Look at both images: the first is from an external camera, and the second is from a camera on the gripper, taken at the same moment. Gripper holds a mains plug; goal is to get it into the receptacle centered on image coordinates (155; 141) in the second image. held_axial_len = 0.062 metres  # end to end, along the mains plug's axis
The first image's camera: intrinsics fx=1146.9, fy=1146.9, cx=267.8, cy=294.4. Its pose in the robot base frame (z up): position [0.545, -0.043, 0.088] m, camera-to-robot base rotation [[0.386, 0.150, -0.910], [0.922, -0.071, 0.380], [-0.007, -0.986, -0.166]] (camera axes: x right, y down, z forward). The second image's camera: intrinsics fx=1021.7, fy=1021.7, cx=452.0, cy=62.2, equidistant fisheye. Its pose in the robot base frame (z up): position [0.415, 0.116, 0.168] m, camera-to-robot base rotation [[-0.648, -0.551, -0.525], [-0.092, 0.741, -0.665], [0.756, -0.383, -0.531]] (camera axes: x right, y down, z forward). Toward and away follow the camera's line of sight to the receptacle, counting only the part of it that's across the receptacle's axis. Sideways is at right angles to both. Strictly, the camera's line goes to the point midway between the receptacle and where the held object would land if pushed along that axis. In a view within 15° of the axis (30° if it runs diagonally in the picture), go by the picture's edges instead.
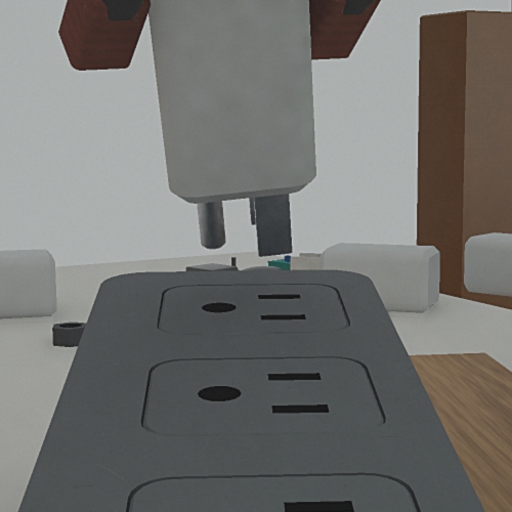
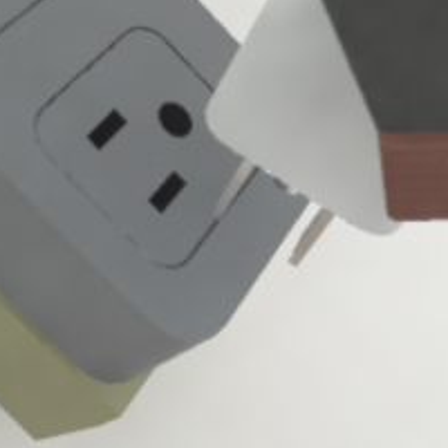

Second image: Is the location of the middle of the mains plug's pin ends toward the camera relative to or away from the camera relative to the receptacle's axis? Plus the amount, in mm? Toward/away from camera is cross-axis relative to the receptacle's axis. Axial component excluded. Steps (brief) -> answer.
The second image: tip at (272, 206), receptacle at (155, 141)
The first image: tip at (244, 241), receptacle at (252, 307)
Let g be the gap along the axis, d the offset away from the second image's camera, and s the offset downward in the second image
s ≈ 18.2 mm
In the second image it looks 6.8 mm out along the axis: 0.65 g + 0.76 d - 0.07 s = 6.8
In the first image it looks 12.6 mm out along the axis: 0.96 g + 0.04 d + 0.28 s = 12.6
Solving: g = 7.6 mm, d = 4.1 mm
So: Away, 4.1 mm
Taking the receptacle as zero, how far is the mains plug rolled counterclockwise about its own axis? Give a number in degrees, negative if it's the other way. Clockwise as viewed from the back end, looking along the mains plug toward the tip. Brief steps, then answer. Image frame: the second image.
Across its tip, its midline runs from (231, 181) to (313, 232)
Matched to the receptacle, that would run from (233, 179) to (312, 234)
So it's rolled about 4° counterclockwise
So: 4
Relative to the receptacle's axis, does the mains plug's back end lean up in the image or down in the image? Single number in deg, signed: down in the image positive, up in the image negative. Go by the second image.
-16
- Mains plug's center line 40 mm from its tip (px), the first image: (227, 37)
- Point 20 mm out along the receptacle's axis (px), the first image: (251, 195)
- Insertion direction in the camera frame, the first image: [0.00, 0.96, 0.28]
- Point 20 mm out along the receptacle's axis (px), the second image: (227, 79)
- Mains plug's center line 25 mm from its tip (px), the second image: (348, 94)
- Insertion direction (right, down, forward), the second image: [-0.69, 0.47, 0.56]
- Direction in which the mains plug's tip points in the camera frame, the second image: [-0.51, 0.68, 0.53]
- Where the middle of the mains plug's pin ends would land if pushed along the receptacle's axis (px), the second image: (244, 225)
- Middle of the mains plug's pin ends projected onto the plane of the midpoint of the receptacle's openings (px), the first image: (244, 279)
